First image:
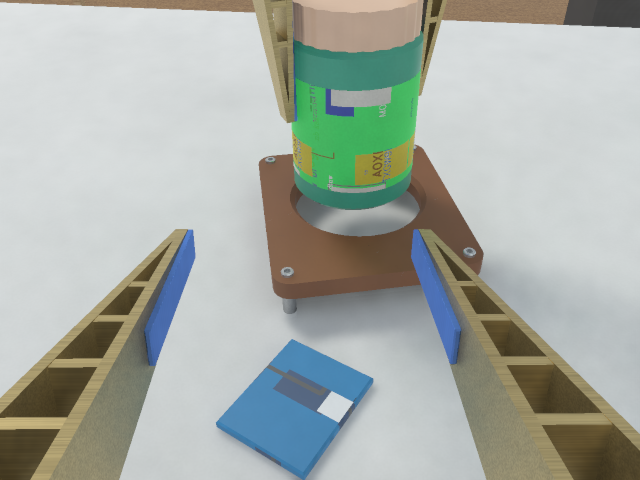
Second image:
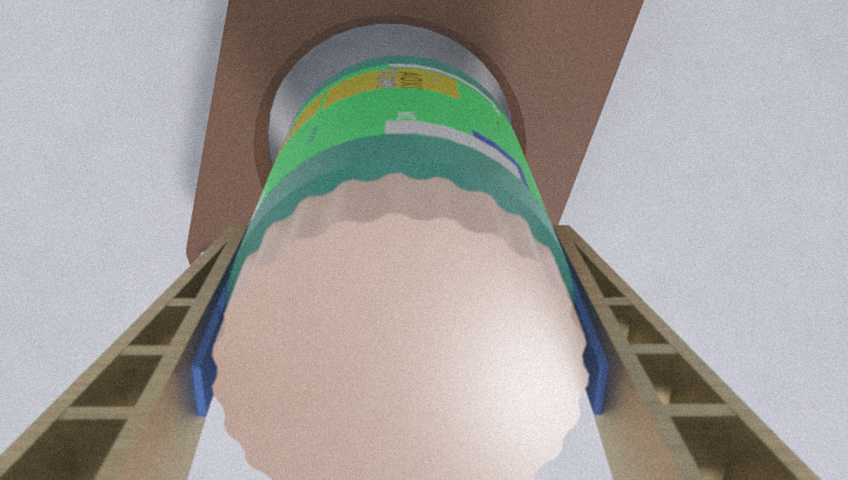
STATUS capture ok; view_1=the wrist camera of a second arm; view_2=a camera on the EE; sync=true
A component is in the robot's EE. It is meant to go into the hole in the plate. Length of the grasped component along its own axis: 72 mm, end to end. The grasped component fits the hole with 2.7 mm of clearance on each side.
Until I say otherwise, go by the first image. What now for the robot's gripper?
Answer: Move the component 2.4 mm to the right. Then slide it straight in.
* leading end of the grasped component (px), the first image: [352, 179]
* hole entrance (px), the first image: [357, 194]
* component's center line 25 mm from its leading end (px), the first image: [353, 123]
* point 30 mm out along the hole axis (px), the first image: [359, 129]
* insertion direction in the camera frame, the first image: [0.02, 0.79, 0.61]
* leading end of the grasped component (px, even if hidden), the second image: [401, 170]
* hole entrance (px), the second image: [390, 153]
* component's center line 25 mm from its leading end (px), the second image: [401, 222]
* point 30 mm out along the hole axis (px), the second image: [388, 211]
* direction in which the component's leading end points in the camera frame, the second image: [-0.02, -0.43, 0.90]
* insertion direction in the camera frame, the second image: [-0.02, -0.43, 0.90]
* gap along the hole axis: 7.4 mm
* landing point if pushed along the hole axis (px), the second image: [401, 157]
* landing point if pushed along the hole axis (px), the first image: [352, 195]

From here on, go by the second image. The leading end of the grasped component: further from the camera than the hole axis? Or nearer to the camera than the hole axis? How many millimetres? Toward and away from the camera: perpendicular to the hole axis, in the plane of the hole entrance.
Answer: 0.8 mm further

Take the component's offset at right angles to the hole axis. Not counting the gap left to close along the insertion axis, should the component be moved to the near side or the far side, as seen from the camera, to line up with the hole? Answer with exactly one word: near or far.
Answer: near
